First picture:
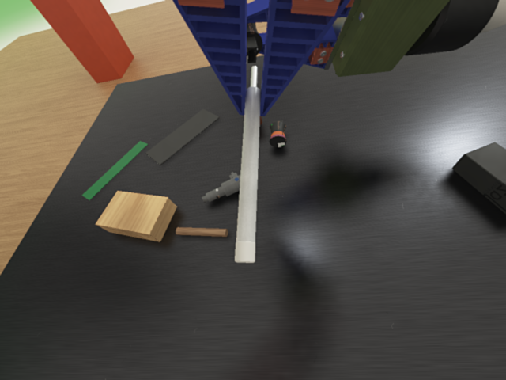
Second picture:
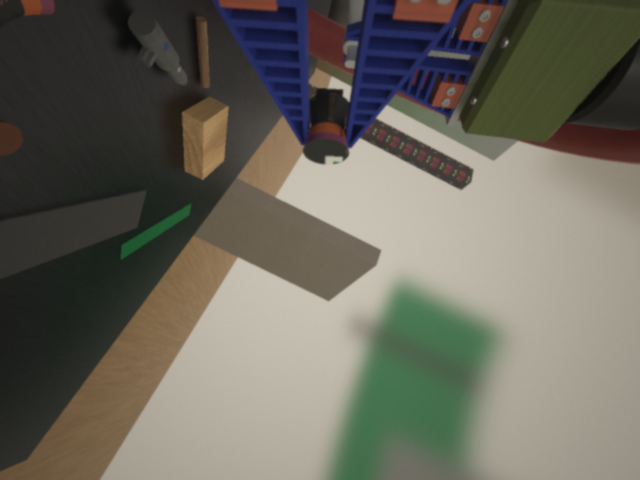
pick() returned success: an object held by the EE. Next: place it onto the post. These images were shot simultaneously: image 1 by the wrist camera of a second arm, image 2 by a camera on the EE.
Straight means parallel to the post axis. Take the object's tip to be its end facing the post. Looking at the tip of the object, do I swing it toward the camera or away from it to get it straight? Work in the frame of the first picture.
Toward
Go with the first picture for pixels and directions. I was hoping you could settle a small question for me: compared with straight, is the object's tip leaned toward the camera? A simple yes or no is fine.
No
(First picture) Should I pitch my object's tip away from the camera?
No.
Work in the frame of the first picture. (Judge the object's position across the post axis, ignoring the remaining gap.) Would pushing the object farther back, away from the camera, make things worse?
Yes
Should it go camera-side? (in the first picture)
Yes.
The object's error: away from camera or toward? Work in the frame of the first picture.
Away from the camera.
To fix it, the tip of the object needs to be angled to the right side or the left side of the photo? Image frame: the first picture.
It needs to be angled to the left side.
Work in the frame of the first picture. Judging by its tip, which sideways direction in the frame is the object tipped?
Right
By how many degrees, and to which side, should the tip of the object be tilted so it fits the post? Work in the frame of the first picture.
12° to the left
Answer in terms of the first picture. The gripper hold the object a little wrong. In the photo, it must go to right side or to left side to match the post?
Right side
